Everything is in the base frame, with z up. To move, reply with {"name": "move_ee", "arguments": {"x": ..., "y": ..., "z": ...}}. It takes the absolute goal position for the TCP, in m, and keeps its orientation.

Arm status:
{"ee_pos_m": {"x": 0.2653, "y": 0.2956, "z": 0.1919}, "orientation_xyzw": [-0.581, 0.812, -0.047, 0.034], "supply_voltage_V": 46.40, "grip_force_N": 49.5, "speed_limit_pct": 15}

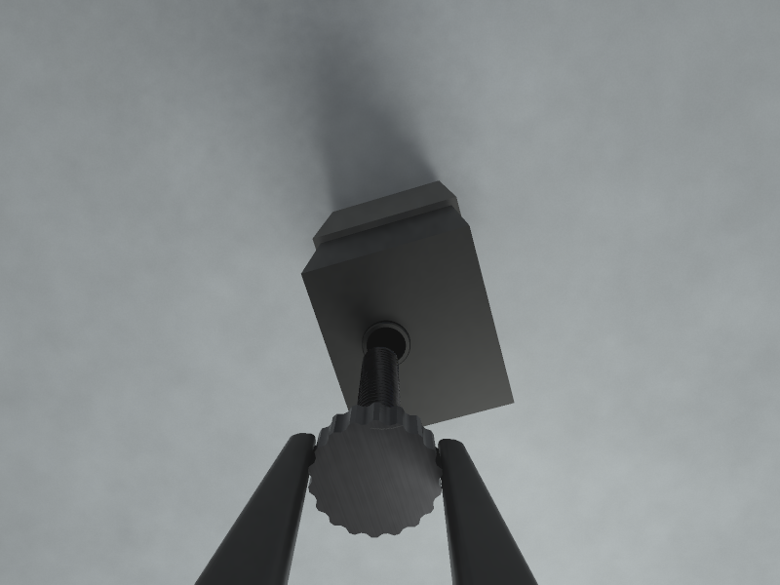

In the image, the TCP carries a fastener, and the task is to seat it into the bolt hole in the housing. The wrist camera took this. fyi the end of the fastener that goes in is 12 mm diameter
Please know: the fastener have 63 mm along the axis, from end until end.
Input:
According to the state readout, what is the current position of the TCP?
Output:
{"x": 0.2653, "y": 0.2956, "z": 0.1919}
